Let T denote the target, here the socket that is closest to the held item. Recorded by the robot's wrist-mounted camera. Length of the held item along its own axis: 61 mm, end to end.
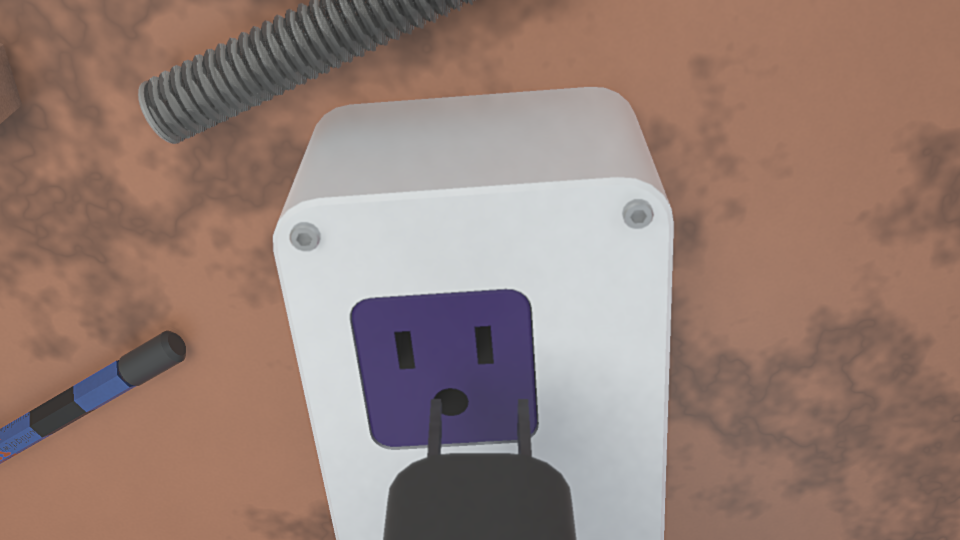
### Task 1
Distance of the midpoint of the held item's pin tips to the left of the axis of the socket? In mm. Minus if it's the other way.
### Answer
-5.2
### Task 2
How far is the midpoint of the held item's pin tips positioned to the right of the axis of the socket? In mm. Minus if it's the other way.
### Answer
5.2
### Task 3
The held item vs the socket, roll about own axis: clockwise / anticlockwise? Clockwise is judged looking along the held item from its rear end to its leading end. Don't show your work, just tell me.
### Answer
clockwise
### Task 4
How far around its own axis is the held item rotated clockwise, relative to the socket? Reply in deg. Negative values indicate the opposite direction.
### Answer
4.4
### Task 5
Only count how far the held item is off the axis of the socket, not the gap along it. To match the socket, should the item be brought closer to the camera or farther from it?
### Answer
Closer
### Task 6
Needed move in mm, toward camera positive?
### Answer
2.1 mm
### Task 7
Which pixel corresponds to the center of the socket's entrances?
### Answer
(447, 373)
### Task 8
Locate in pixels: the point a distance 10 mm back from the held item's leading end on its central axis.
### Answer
(479, 487)
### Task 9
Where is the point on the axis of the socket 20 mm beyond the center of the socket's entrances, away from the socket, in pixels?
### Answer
(443, 457)
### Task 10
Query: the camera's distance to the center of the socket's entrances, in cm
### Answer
15.4 cm
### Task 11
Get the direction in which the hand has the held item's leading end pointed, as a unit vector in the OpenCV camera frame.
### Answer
[0.00, -0.52, 0.85]
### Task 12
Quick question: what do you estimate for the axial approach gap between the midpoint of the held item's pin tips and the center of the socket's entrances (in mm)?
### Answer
13.6 mm
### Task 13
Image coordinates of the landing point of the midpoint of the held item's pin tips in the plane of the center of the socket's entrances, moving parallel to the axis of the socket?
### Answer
(479, 384)
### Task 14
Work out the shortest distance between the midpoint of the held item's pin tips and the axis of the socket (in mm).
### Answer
5.7 mm
